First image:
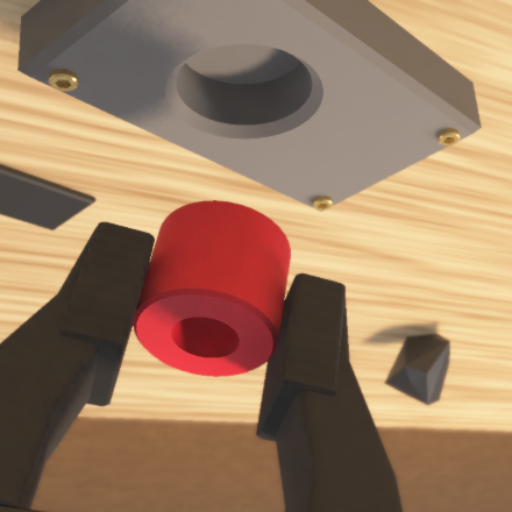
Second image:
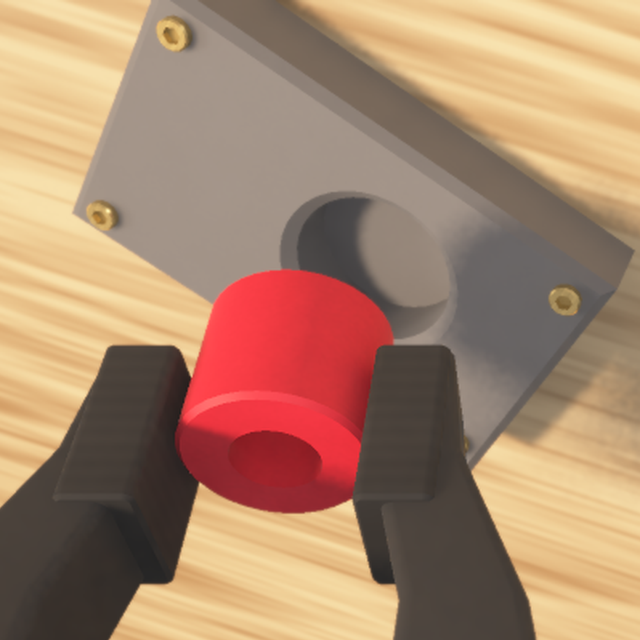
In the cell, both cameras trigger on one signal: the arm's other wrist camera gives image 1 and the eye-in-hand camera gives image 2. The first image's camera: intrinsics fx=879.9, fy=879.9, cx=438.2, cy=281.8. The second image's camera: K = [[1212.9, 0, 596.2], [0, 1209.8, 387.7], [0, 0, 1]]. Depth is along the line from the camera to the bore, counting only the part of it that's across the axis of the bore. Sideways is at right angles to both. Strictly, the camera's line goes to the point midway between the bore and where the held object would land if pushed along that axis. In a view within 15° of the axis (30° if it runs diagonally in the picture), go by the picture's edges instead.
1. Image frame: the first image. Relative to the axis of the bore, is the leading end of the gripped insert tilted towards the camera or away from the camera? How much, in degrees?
away, 16°
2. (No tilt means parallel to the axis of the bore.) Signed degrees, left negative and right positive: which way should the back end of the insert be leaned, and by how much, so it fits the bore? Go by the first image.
+11°
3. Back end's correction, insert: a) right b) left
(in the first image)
a
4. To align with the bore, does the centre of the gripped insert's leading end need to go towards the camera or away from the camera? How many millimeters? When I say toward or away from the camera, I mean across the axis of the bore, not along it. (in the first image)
towards, 7.1 mm
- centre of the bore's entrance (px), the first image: (245, 95)
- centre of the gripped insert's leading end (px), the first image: (225, 247)
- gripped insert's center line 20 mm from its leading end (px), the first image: (206, 333)
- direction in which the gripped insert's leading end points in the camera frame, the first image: [0.00, -0.75, 0.66]
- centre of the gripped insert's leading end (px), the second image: (302, 335)
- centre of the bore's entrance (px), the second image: (367, 277)
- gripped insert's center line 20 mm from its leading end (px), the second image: (276, 452)
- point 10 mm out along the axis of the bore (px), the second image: (342, 309)
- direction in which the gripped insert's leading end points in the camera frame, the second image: [0.00, -0.75, 0.66]
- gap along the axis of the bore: 29.2 mm
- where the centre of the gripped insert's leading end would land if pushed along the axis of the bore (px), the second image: (385, 234)
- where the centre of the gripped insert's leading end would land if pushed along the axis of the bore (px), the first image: (219, 117)
